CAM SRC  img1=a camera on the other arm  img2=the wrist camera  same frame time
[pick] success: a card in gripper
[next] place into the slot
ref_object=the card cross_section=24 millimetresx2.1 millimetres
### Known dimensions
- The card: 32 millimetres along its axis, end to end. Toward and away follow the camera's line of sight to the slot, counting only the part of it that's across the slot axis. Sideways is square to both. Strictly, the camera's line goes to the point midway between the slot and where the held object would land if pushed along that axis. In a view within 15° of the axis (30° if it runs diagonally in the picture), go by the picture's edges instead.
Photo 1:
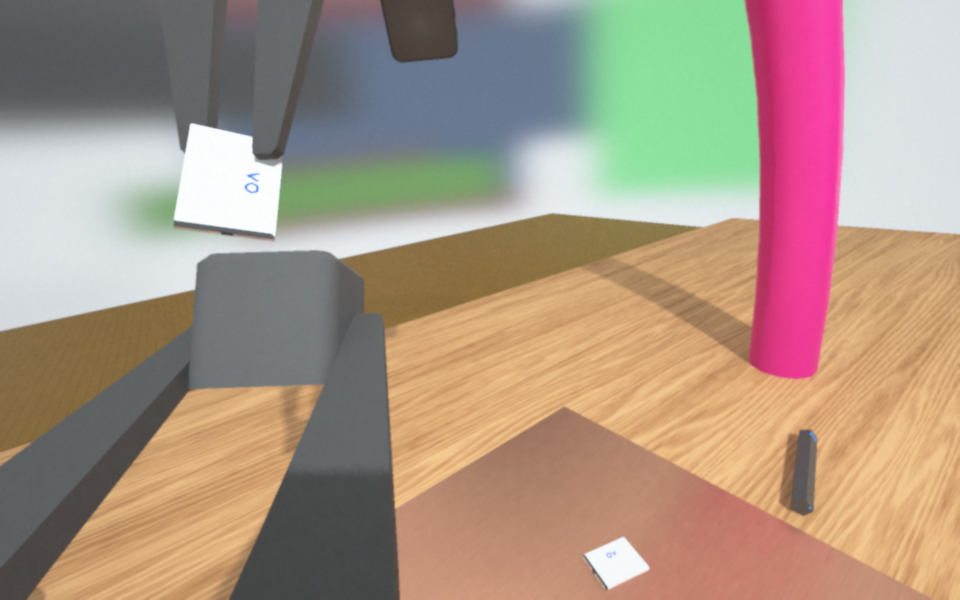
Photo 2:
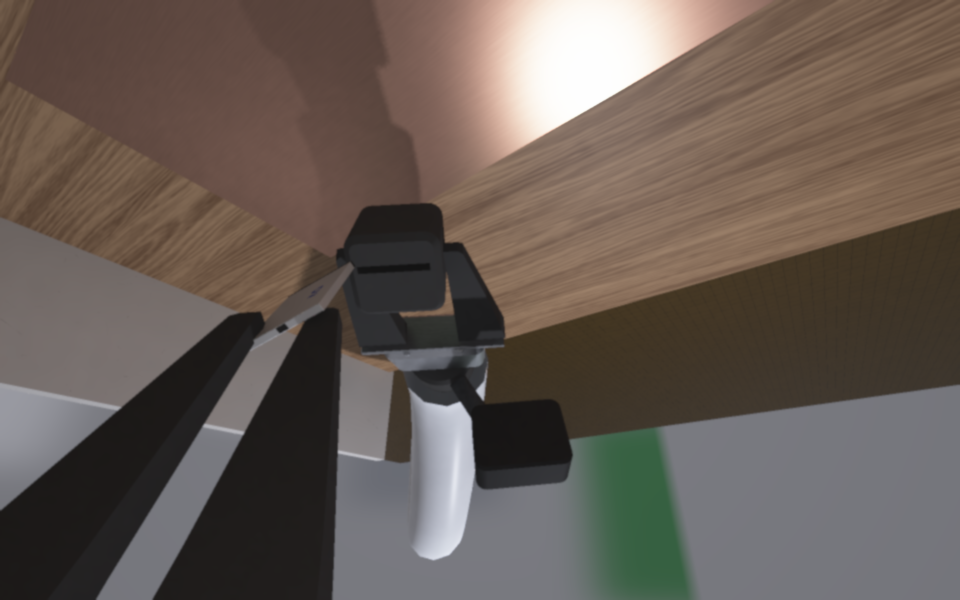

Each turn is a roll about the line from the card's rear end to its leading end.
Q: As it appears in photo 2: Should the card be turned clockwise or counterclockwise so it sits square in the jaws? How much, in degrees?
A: 26.6° clockwise

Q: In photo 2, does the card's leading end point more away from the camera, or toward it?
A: away

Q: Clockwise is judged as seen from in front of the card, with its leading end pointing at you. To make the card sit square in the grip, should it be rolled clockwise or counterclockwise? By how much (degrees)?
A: 26.6° counterclockwise
